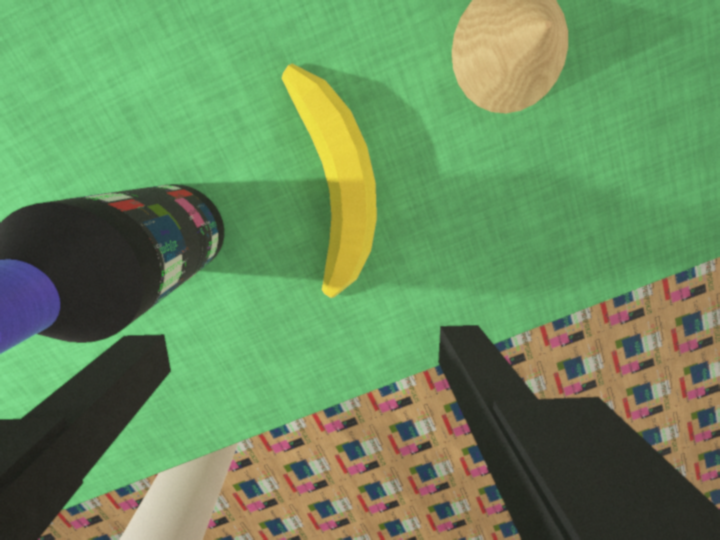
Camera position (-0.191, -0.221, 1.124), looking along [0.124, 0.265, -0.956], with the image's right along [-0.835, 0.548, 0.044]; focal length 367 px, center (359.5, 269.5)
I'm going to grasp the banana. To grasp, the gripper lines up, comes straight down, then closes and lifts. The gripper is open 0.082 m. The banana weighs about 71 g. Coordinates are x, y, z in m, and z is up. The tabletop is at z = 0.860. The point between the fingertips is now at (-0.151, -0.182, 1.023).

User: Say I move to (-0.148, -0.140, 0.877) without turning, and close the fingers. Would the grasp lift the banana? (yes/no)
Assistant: no

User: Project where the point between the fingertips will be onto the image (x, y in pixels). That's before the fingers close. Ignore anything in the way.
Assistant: (355, 292)

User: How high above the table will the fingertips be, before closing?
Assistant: 0.017 m

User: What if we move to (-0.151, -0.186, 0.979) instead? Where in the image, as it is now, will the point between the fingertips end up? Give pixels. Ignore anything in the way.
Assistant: (310, 287)

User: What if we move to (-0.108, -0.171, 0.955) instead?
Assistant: (261, 340)
